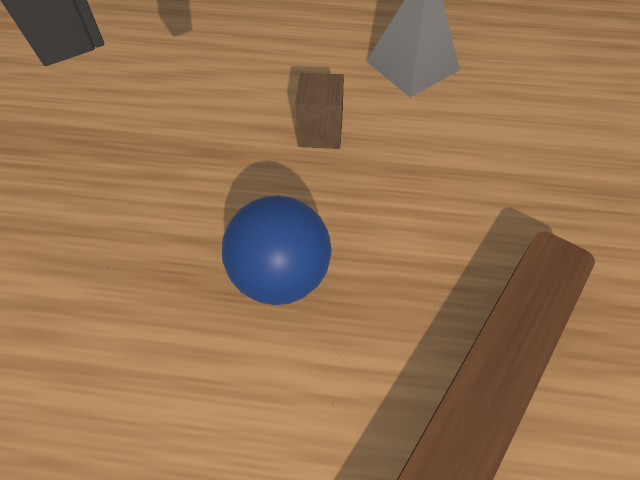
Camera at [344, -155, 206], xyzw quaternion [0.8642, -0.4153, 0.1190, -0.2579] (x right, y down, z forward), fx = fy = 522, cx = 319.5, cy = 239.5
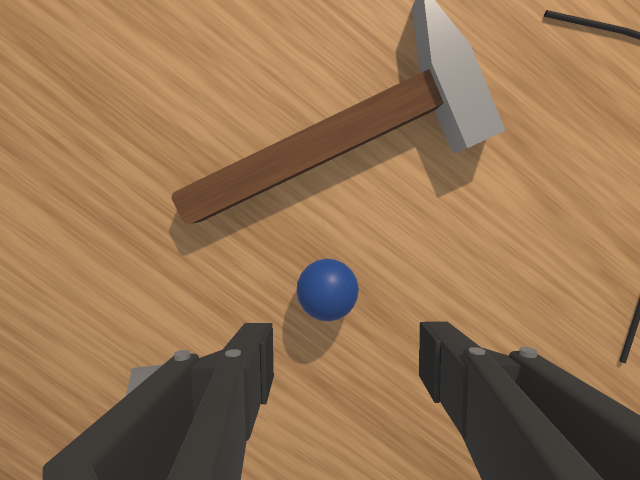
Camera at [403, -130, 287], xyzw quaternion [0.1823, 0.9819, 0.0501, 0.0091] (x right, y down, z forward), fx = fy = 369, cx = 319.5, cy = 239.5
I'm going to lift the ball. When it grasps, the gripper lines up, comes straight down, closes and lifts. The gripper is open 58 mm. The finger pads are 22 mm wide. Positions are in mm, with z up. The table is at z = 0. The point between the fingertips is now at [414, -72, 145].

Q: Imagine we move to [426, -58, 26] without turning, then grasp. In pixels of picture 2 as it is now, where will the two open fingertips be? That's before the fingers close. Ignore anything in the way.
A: [286, 307] and [366, 306]

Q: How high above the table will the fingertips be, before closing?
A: 26 mm

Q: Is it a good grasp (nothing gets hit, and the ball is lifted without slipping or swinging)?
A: Yes.
